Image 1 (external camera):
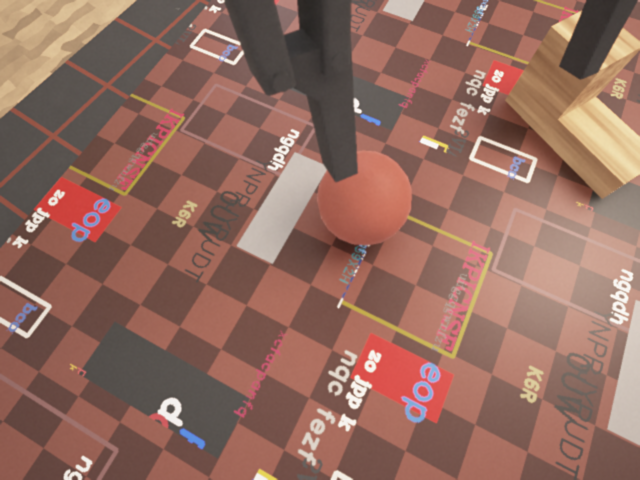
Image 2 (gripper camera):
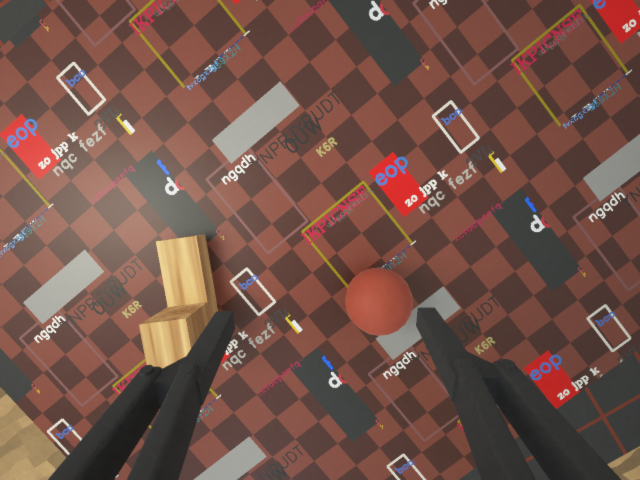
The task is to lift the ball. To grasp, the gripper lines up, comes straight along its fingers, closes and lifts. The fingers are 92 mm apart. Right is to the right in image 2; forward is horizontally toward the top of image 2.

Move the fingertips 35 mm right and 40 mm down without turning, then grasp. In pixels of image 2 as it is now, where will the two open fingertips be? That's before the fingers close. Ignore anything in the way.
(307, 298) and (454, 295)

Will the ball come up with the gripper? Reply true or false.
true

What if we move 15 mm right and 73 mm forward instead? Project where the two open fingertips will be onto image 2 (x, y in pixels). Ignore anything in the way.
(261, 173) and (451, 169)

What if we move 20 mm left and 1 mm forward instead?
(194, 319) and (376, 316)

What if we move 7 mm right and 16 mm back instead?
(247, 350) and (429, 347)

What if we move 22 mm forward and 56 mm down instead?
(256, 260) and (392, 258)

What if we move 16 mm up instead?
(224, 332) and (427, 329)

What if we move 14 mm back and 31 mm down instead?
(249, 324) and (400, 321)

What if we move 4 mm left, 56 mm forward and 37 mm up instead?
(191, 206) and (439, 201)

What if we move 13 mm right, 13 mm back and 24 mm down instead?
(268, 327) and (426, 325)
